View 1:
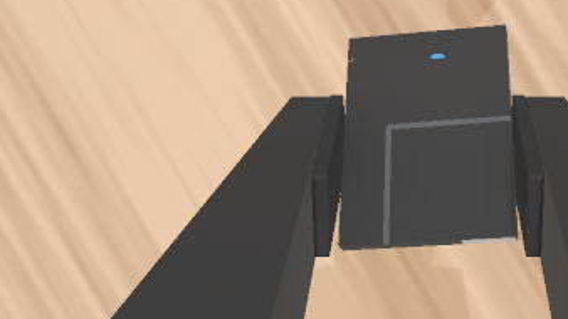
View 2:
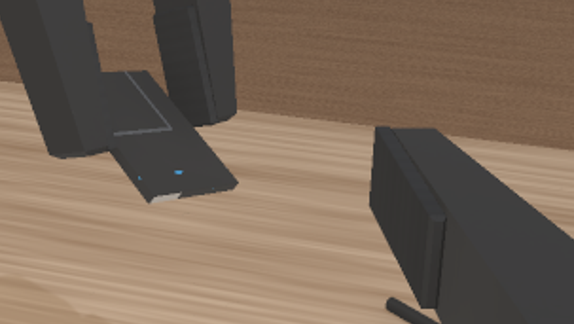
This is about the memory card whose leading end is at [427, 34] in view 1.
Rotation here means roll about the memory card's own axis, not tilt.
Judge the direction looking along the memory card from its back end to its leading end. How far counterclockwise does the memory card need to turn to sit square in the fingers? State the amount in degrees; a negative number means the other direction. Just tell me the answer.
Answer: -10
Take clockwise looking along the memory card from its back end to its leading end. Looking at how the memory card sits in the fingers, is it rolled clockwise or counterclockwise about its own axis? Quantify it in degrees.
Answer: 10 deg counterclockwise
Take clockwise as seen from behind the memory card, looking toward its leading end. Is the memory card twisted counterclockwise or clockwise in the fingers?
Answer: Counterclockwise
